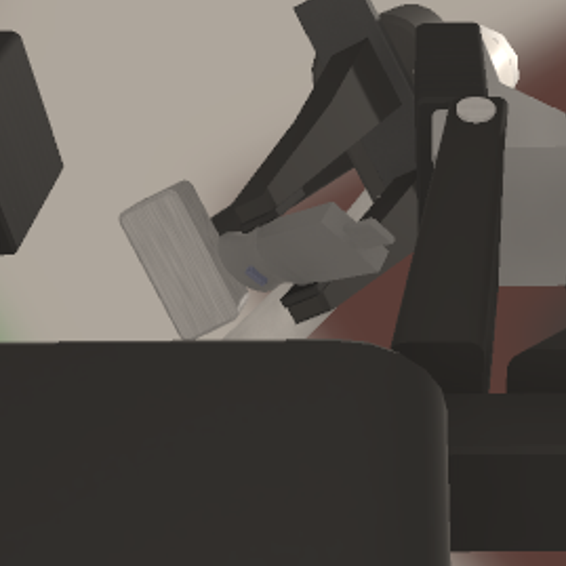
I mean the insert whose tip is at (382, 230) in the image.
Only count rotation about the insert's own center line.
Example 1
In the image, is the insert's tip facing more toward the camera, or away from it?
Toward

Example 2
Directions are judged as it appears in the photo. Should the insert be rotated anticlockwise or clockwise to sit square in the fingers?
Clockwise

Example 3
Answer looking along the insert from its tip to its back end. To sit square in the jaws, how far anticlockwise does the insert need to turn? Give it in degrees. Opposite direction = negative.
-24

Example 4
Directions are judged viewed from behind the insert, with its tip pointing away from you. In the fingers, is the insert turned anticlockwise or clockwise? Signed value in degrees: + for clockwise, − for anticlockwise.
+24
